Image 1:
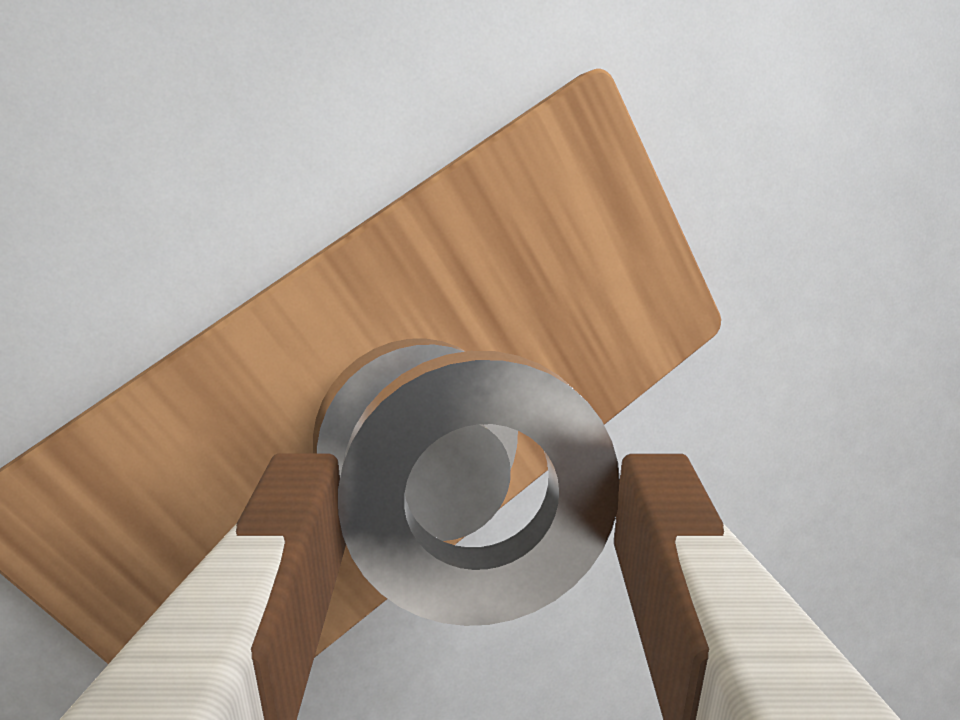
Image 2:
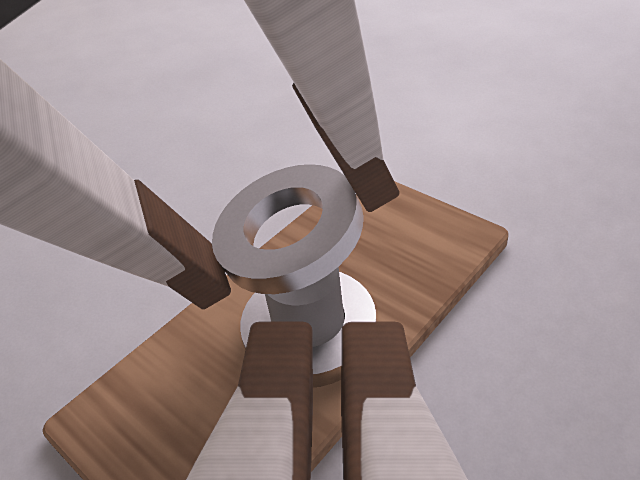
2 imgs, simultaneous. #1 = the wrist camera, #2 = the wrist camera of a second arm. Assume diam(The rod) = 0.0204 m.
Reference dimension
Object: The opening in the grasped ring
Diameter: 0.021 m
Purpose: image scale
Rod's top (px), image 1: (452, 481)
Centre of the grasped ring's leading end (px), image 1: (477, 480)
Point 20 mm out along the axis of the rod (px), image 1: (499, 539)
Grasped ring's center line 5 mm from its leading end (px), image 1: (481, 494)
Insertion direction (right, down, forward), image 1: [-0.35, -0.21, 0.91]
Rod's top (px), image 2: (300, 275)
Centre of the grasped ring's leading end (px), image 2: (291, 234)
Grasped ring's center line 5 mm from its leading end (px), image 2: (284, 220)
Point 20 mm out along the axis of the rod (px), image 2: (290, 218)
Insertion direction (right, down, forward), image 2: [0.09, 0.73, 0.68]
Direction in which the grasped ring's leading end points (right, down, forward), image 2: [0.31, 0.66, 0.69]
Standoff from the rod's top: 10.7 mm
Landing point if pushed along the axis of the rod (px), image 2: (296, 263)
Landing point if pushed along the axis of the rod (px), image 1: (453, 454)

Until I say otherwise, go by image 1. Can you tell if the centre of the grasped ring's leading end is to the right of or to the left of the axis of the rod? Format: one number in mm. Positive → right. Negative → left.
0.3

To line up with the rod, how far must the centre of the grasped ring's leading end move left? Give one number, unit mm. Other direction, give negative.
0.3

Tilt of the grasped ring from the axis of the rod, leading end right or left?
Right

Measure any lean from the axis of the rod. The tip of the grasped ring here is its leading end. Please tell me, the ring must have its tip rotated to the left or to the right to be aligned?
To the left.

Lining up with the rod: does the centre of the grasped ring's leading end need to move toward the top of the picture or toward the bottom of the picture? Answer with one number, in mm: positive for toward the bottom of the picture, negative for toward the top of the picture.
4.6

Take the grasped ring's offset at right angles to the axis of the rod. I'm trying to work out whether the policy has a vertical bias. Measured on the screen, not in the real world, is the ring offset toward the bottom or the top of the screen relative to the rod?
Top
